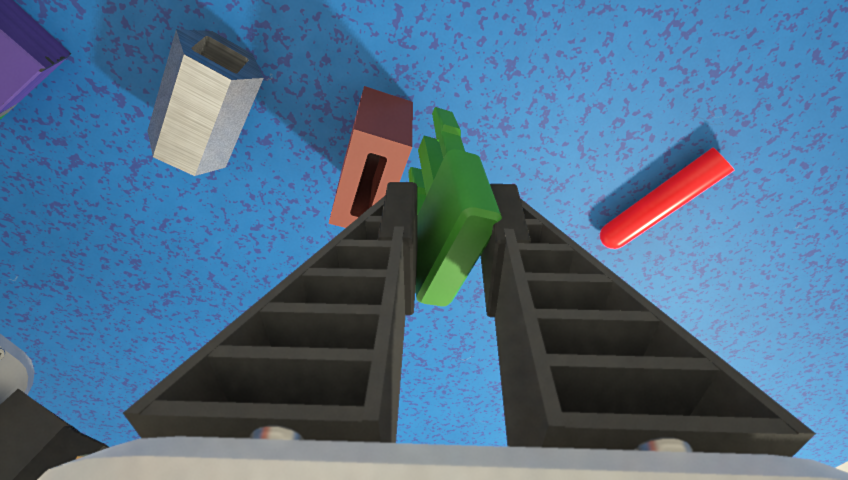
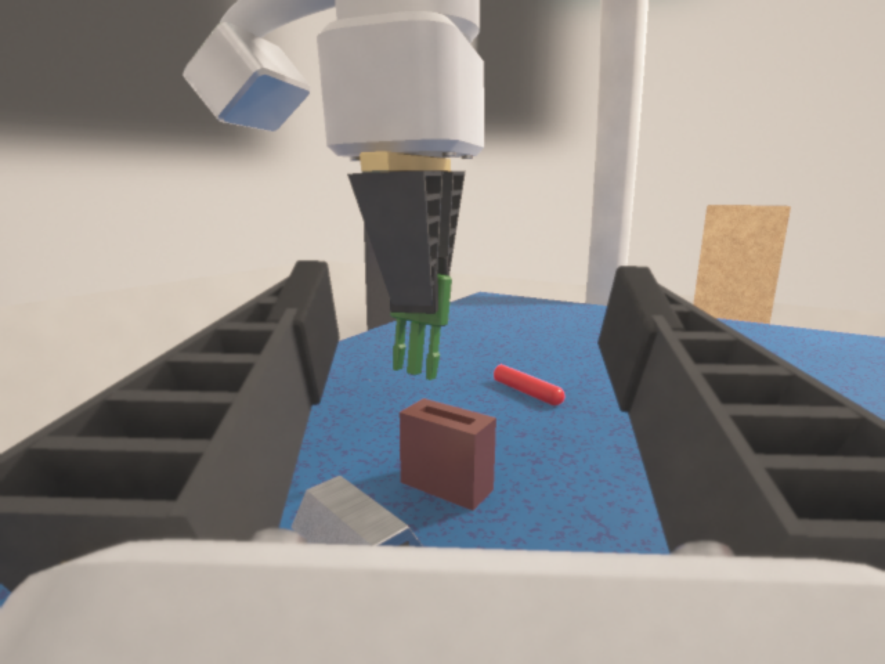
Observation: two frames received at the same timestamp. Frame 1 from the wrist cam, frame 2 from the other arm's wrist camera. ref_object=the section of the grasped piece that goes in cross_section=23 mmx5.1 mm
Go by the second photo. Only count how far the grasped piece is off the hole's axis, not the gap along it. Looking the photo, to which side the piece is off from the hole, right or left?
Left

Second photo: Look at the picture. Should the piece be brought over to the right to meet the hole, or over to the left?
right

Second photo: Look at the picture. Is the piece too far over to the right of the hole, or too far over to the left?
left

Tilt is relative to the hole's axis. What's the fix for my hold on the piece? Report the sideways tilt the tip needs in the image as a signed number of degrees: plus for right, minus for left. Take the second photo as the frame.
5°

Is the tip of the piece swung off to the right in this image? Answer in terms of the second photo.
No.

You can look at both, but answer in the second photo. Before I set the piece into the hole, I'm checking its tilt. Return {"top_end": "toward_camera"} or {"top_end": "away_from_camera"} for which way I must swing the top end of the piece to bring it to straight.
{"top_end": "toward_camera"}

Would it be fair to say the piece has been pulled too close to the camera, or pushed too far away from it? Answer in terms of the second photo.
pushed
